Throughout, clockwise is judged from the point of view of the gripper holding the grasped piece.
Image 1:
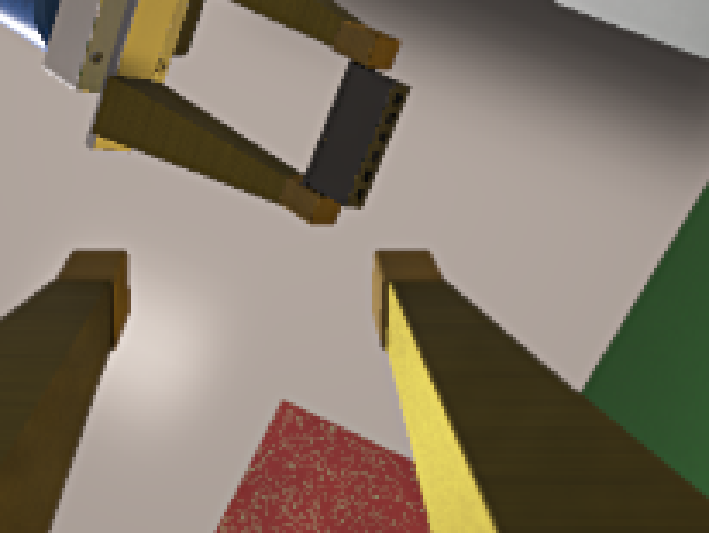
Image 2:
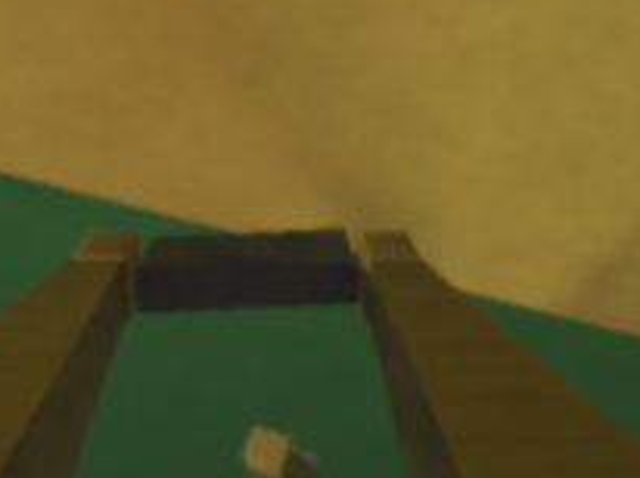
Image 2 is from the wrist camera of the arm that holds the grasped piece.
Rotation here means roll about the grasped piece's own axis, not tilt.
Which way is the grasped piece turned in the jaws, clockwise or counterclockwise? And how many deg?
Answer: counterclockwise, 3.0 degrees

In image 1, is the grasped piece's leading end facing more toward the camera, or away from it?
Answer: toward
